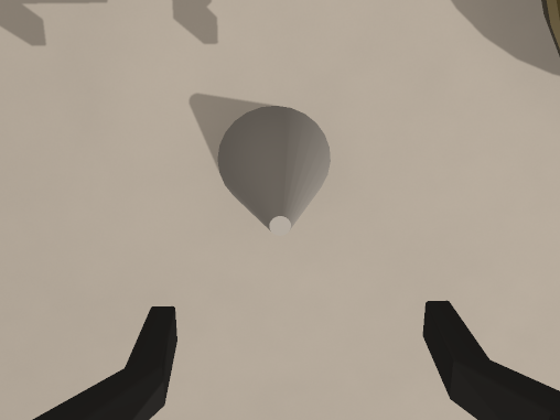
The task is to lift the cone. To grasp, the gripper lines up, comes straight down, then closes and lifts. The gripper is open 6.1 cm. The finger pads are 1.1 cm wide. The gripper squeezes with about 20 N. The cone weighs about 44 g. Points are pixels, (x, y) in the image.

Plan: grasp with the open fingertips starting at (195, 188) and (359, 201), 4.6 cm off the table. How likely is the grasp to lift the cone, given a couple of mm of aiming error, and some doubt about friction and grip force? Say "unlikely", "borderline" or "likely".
likely
